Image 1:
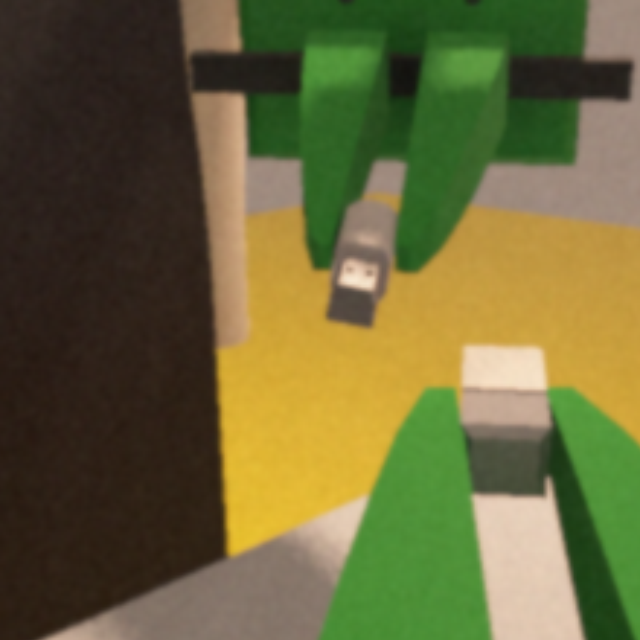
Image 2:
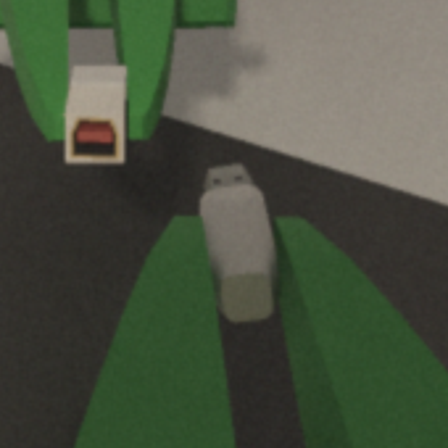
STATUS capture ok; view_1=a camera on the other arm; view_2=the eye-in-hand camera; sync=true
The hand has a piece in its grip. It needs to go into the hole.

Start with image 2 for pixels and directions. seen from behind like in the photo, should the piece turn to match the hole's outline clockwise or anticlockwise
clockwise
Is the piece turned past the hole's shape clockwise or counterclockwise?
counterclockwise
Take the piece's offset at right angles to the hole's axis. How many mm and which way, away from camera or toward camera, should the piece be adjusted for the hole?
1.3 mm away from the camera.
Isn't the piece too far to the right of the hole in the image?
Yes
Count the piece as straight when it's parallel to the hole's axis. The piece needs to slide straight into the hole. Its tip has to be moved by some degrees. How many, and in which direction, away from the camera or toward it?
5 degrees, toward the camera.
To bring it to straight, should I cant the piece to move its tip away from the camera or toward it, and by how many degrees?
Tip toward the camera, 5°
